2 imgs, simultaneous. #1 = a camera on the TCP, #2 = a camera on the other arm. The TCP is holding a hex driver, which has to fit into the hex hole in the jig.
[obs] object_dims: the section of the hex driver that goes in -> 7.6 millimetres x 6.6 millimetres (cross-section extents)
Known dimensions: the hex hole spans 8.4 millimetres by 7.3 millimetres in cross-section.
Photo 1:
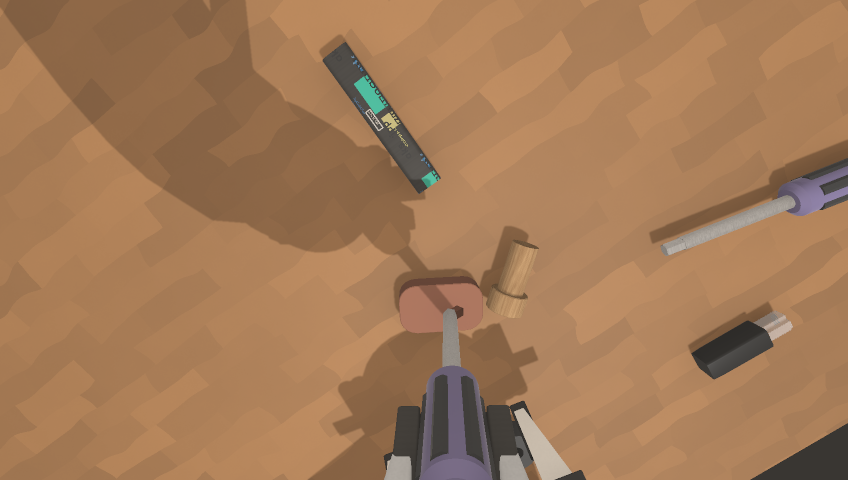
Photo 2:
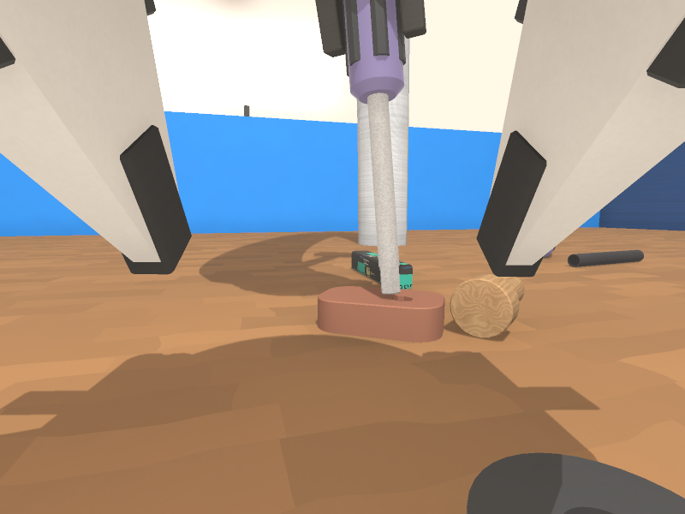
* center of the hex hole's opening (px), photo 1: [457, 312]
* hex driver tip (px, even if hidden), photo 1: [449, 314]
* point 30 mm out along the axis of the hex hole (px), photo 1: [464, 338]
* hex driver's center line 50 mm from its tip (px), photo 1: [451, 357]
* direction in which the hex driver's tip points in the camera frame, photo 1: [0.05, -0.19, 0.98]
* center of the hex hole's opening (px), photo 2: [402, 298]
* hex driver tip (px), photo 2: [390, 293]
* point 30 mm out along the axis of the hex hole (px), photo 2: [403, 216]
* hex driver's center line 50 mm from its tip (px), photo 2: [381, 157]
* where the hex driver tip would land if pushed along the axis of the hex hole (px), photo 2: [390, 298]
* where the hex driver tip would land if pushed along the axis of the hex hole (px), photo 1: [449, 312]
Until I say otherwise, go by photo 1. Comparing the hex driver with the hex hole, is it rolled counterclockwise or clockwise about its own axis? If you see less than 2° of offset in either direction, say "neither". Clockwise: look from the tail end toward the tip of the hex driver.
counterclockwise
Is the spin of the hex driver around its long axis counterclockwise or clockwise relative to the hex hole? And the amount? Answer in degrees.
counterclockwise, 17.9°
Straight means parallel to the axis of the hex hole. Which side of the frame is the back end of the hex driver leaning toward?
Left
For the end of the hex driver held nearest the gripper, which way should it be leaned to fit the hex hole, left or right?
right
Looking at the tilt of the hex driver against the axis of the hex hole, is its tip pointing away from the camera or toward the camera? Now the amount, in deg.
away, 4.3°
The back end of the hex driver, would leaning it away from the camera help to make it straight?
Yes
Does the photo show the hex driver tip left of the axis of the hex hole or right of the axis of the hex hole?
left
